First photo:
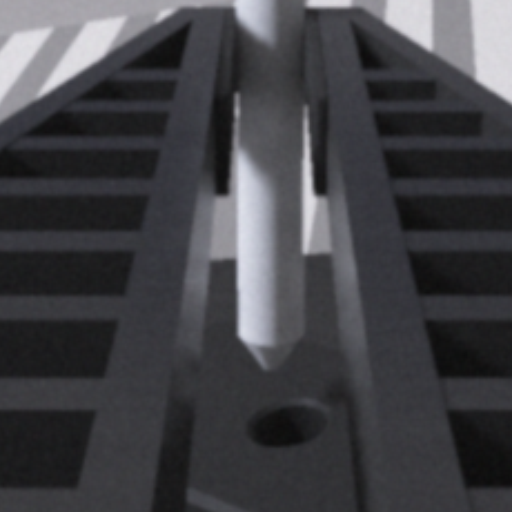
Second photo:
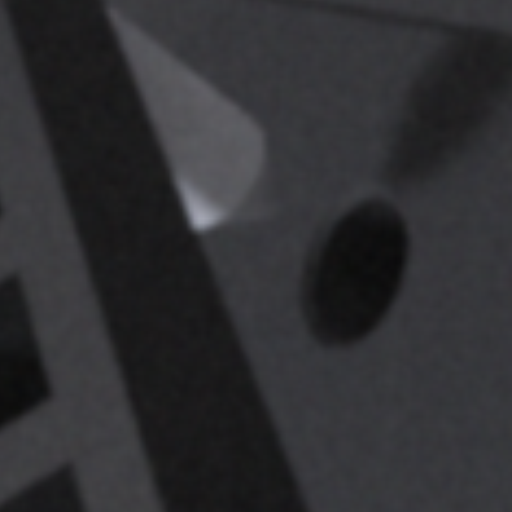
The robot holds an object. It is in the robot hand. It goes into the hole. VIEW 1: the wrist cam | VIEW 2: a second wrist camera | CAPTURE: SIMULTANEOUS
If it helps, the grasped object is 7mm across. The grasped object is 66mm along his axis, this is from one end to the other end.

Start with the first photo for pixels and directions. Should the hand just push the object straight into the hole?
No. Tilt the object's back end 11.1° left and 3.1° toward the camera, pivoting on its tip. Shift the object 1 mm right and 2 mm toward the camera. Then slide it straight in.
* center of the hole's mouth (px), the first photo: (288, 422)
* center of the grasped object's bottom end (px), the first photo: (271, 367)
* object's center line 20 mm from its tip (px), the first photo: (271, 192)
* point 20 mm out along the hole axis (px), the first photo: (253, 257)
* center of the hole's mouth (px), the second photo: (353, 265)
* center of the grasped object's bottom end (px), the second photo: (263, 207)
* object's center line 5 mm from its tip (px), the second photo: (207, 163)
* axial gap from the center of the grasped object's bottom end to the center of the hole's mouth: 6 mm
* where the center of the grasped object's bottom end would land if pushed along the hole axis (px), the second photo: (337, 240)
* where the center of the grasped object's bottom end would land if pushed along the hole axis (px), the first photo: (280, 412)
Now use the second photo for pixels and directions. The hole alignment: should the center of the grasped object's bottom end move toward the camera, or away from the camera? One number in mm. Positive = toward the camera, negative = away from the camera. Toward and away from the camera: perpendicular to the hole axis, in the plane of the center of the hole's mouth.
+2
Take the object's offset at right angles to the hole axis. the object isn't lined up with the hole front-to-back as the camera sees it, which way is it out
back, away from the camera
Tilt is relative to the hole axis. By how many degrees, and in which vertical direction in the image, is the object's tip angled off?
10.8° down
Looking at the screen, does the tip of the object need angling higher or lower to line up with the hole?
Higher
